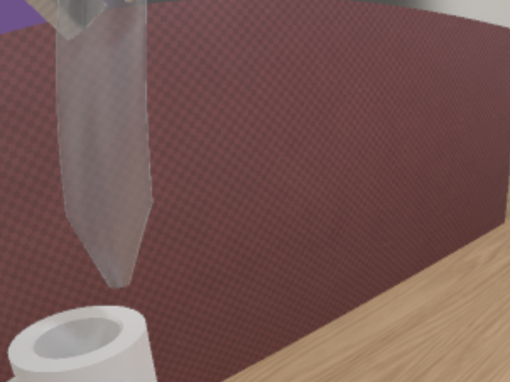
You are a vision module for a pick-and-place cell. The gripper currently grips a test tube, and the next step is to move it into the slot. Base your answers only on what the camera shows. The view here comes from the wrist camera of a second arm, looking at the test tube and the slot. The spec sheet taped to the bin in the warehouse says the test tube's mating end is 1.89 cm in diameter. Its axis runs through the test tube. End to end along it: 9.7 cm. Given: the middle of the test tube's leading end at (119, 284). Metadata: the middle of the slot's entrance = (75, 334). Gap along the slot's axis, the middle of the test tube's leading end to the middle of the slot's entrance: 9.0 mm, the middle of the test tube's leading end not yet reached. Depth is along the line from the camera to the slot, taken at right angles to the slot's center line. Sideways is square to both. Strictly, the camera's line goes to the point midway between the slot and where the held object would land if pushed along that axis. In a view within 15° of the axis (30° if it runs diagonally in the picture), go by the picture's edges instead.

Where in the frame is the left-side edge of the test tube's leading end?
(109, 286)
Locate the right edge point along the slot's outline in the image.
(119, 324)
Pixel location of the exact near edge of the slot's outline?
(77, 354)
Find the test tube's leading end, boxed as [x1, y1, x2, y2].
[109, 280, 129, 288]
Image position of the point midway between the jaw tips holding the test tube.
(117, 4)
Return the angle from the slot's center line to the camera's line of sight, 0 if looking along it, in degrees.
67
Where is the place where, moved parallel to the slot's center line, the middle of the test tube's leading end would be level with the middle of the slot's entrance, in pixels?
(126, 321)
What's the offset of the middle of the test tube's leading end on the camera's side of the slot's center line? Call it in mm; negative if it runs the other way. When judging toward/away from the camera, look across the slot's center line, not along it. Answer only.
-0.7
